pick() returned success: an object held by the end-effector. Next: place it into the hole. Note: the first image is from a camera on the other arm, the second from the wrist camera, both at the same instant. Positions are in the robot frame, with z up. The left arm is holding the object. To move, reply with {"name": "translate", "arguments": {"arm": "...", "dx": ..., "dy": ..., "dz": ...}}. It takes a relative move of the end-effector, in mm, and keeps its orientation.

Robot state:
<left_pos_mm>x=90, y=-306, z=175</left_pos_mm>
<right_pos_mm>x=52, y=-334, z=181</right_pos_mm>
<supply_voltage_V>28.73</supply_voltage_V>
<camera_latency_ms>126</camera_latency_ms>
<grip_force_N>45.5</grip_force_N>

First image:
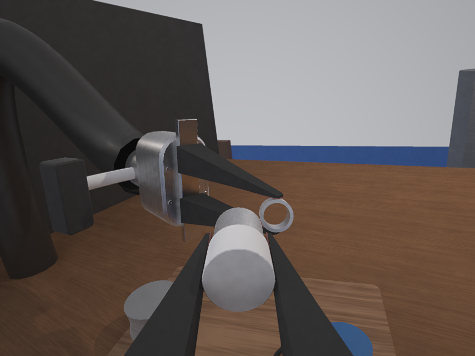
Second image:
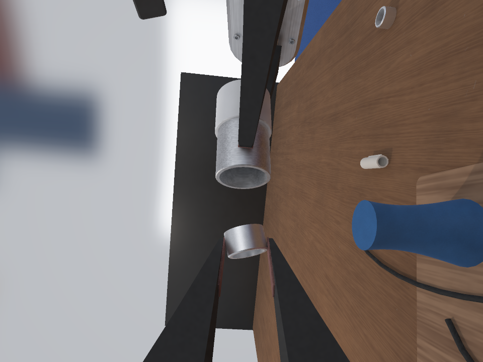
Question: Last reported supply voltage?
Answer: 28.73 V
